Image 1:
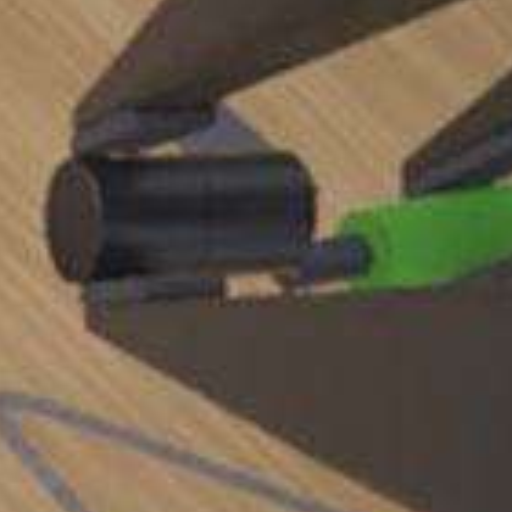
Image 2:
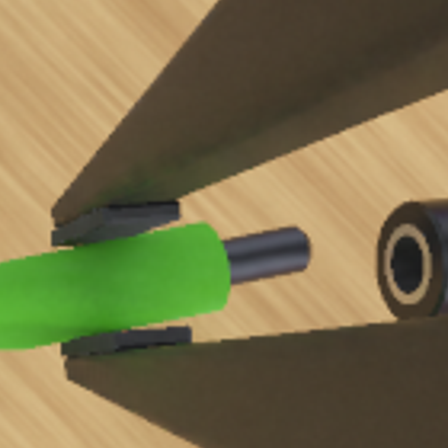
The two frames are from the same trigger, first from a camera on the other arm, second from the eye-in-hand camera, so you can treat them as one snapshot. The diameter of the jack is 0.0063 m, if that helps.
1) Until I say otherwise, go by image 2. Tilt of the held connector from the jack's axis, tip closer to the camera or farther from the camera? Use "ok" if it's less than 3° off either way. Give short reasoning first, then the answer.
Tip at (303, 247)
30 mm back along its center line: (45, 299)
If it were straight, that would be at (41, 268)
The difference has a component of 0.6 px closer to the camera
At about 2.48 px/mm, that's 0.6 / 2.48 = 0.2 mm
Its tail end leans asin(0.2 / 30) = 0° that way
=> ok
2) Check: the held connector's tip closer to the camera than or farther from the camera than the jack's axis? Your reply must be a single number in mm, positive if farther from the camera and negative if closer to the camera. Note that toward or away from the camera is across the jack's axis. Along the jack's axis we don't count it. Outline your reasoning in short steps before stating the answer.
Image 2: tip at (303, 247), jack at (407, 264)
Image 1: tip at (278, 269), jack at (283, 211)
Let g be the gap along the axis, d the offset away from image 2's camera, and s the offset downward in image 2
s ≈ -2.8 mm
In image 2 it looks 10.2 mm out along the axis: 0.87 g + 0.49 d + 0.01 s = 10.2
In image 1 it looks -0.6 mm out along the axis: 0.84 g - 0.5 d - 0.19 s = -0.6
Solving: g = 5.4 mm, d = 11.3 mm
=> 11.3
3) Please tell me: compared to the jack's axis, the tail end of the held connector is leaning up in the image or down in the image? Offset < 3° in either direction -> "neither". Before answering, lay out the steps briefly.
Tip at (303, 247)
30 mm back along its center line: (45, 299)
If it were straight, that would be at (41, 268)
The difference has a component of 30.9 px down in the image
At about 8.76 px/mm, that's 30.9 / 8.76 = 3.5 mm
Its tail end leans asin(3.5 / 30) = 7° that way, so its tip points up in the image
=> down
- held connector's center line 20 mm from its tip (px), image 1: (431, 241)
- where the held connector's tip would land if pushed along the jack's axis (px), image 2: (350, 243)
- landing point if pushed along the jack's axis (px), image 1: (234, 272)
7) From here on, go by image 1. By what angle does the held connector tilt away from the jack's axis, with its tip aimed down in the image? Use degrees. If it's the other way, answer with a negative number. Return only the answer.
7
